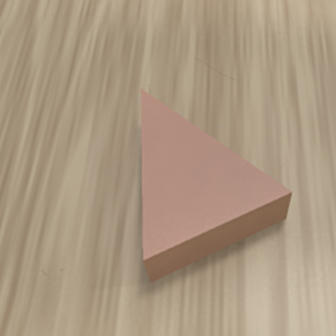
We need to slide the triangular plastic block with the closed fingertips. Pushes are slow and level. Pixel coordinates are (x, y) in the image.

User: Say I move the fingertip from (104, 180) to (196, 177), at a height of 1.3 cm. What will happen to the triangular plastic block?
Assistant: It slides, and turns clockwise by about 35° (seen from above).
